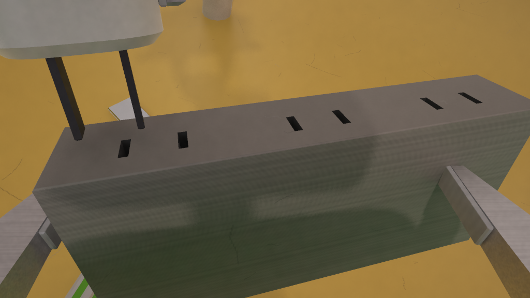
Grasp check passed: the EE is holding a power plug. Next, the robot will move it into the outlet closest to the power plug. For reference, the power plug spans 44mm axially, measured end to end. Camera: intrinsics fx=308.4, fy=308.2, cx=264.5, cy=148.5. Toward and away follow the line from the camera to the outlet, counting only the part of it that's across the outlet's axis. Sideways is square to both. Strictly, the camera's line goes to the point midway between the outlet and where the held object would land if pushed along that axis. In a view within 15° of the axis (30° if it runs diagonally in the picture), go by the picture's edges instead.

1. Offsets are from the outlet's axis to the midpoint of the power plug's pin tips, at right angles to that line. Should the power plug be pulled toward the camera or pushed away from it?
pulled

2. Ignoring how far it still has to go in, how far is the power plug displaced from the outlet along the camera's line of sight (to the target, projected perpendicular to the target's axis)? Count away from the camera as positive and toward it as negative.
+6.3 mm

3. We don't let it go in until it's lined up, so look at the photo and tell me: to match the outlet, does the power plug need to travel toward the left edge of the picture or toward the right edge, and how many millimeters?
Toward the right edge, 7.7 mm

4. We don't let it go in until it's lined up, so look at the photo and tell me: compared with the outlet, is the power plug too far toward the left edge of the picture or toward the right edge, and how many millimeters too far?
Toward the left edge, 7.7 mm

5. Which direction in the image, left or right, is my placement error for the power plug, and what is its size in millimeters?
Left, 7.7 mm

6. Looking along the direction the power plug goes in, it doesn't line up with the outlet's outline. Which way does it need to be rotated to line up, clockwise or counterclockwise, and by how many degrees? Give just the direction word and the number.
clockwise 8

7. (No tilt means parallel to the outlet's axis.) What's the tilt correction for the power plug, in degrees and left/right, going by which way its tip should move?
2° right

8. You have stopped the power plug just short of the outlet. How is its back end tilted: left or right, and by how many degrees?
Right, 2°

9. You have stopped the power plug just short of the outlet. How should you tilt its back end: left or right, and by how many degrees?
Left, 2°

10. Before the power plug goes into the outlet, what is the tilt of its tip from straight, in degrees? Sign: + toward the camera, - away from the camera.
+8°
